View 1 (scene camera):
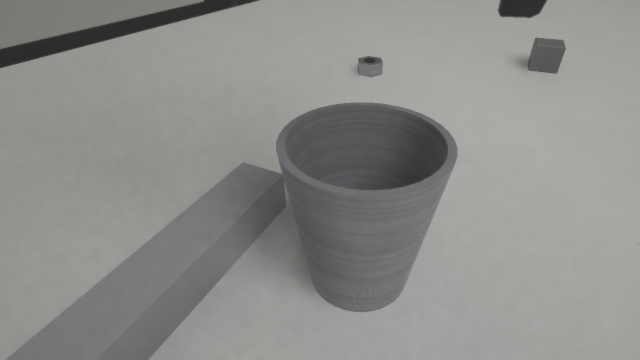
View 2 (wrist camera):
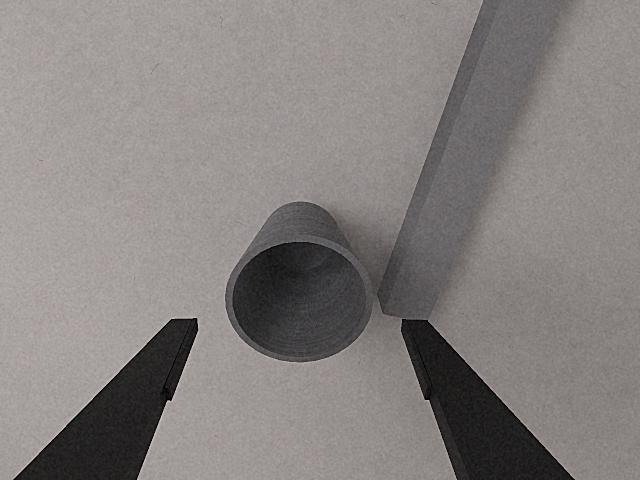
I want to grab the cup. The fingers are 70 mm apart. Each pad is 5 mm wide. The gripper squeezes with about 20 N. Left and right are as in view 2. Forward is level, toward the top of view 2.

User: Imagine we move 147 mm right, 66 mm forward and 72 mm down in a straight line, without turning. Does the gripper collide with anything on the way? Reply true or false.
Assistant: false
